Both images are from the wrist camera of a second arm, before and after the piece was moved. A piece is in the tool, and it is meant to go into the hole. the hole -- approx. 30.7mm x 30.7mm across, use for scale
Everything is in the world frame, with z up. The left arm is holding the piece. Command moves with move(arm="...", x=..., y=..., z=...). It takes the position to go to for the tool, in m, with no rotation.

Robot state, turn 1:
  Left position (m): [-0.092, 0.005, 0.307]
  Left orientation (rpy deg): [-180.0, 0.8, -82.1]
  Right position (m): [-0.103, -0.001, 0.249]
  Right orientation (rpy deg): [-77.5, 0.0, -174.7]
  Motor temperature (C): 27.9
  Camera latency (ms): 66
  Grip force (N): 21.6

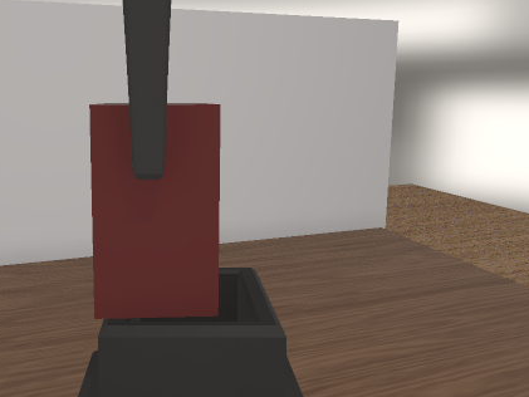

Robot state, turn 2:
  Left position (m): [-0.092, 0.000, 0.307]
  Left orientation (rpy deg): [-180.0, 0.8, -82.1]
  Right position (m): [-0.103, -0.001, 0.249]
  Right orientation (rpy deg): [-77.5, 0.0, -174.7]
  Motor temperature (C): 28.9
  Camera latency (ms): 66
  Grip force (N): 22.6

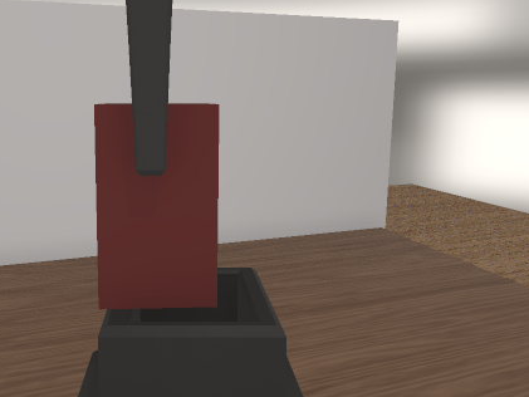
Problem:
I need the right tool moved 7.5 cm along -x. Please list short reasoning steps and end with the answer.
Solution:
Now at [-0.103, -0.001, 0.249]
Move by [-0.075, 0.000, 0.000]
x: -0.103 - 0.075 = -0.178
y: -0.001 + 0.000 = -0.001
z: 0.249 + 0.000 = 0.249
=> move(arm="right", x=-0.178, y=-0.001, z=0.249)
